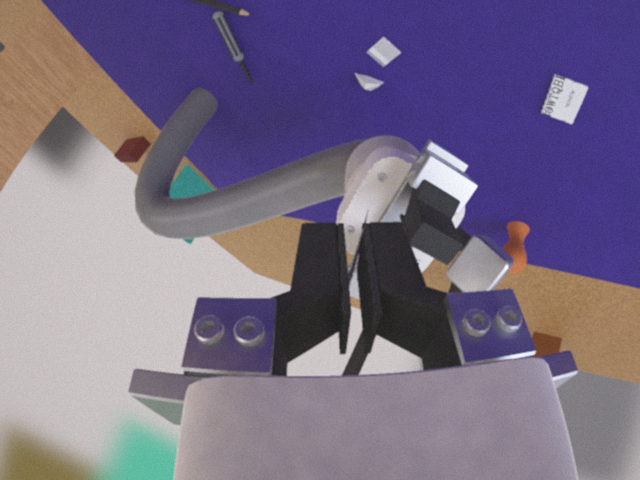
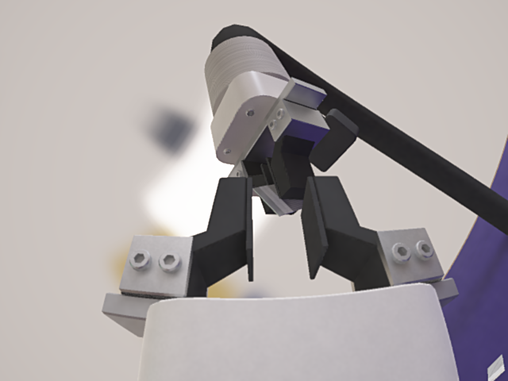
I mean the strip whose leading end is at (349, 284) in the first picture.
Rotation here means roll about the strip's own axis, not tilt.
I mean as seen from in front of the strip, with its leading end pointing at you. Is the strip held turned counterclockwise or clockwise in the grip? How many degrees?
counterclockwise, 18°
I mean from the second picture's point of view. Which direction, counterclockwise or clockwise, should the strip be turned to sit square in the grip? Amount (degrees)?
clockwise, 18°
